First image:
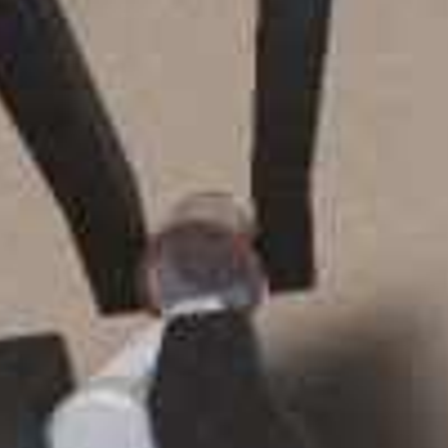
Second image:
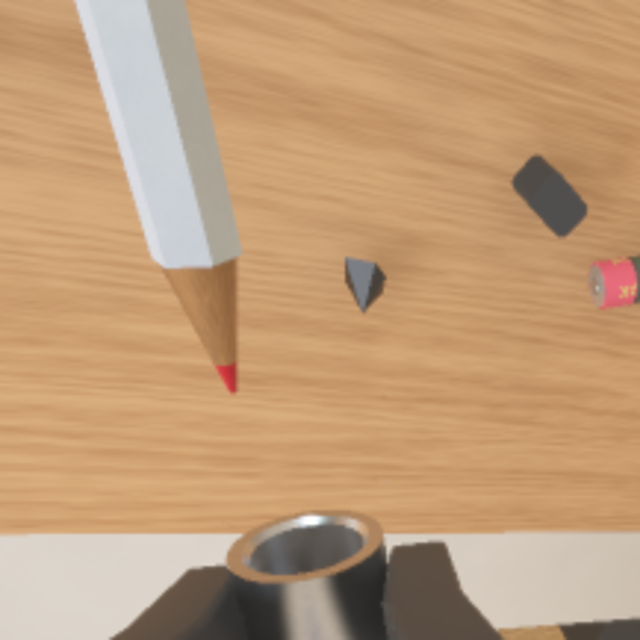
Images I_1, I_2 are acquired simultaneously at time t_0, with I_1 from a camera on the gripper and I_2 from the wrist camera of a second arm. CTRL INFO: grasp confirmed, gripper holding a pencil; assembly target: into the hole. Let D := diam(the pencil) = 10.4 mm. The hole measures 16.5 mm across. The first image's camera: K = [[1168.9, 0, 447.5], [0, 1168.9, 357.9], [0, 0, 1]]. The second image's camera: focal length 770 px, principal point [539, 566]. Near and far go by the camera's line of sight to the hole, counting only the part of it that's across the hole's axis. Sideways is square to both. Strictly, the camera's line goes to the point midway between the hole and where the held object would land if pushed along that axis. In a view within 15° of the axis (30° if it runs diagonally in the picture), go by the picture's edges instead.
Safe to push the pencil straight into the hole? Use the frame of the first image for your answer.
No. Swing the pencil's back end 2° right and 7° toward the bottom of the picture, pivoting on its leading end. Move the pencil 5 mm left. Then push it straight in.
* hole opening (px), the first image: [200, 280]
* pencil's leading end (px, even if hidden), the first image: [217, 312]
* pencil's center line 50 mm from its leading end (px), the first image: [165, 371]
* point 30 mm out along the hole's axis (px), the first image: [183, 326]
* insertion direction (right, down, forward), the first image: [-0.11, -0.30, 0.95]
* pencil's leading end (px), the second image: [233, 392]
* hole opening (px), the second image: [306, 543]
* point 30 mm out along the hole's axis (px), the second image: [258, 337]
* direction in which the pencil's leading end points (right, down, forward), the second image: [0.01, 0.80, 0.60]
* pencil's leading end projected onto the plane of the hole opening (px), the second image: [273, 546]
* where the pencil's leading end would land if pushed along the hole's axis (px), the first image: [227, 278]
